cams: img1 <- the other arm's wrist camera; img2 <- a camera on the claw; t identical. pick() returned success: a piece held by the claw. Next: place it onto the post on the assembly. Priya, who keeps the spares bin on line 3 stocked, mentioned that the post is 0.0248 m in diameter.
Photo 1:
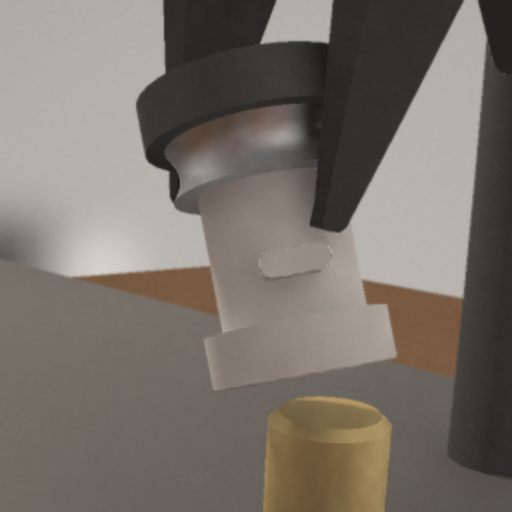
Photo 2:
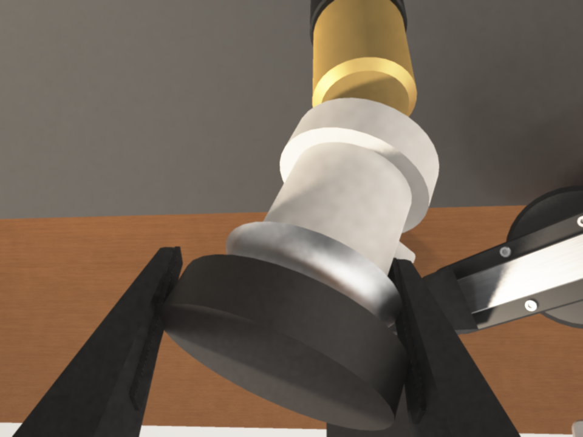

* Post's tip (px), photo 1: (330, 412)
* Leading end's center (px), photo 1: (305, 374)
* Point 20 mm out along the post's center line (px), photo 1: (337, 313)
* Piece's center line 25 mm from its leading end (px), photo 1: (280, 245)
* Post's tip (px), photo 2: (364, 107)
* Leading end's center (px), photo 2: (363, 158)
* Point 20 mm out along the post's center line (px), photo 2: (369, 170)
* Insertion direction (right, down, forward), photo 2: [0.04, -0.81, 0.59]
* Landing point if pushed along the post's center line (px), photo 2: (361, 132)
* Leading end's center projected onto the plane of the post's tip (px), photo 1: (302, 419)
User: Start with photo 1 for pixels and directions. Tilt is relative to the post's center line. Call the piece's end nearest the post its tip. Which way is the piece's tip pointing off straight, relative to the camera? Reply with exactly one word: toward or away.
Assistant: toward
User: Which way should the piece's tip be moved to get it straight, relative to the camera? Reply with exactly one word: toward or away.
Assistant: away
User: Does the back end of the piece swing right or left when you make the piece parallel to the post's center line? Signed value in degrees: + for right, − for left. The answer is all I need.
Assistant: 14.7
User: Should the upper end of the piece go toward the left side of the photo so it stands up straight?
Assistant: No
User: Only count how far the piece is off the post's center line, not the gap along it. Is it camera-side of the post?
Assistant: Yes.
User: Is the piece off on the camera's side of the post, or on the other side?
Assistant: the camera's side
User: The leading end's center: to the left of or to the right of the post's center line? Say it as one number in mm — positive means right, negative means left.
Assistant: -5
